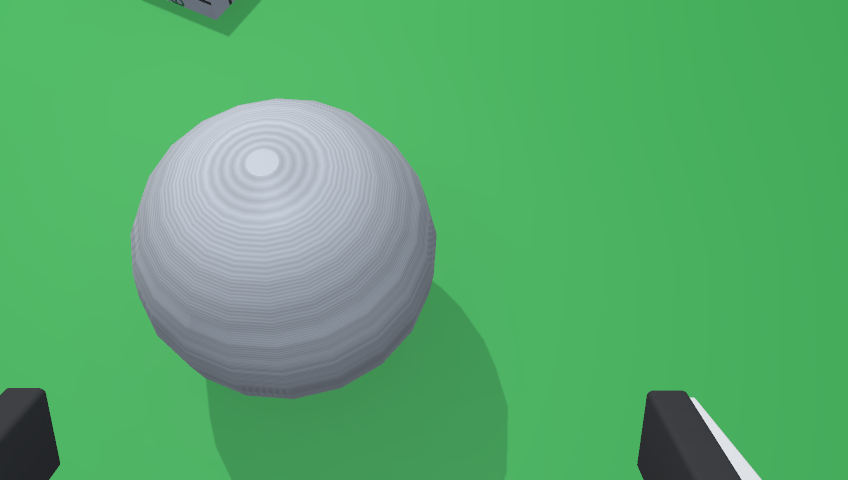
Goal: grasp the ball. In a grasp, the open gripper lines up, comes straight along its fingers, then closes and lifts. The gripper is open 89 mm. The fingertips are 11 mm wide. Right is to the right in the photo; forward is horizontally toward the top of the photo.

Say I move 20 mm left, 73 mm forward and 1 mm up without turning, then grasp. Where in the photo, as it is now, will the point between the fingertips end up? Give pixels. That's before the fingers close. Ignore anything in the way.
[266, 64]

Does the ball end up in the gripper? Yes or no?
No

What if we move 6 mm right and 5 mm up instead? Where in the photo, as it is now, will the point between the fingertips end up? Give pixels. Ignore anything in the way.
[387, 418]

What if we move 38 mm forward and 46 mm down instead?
[372, 317]
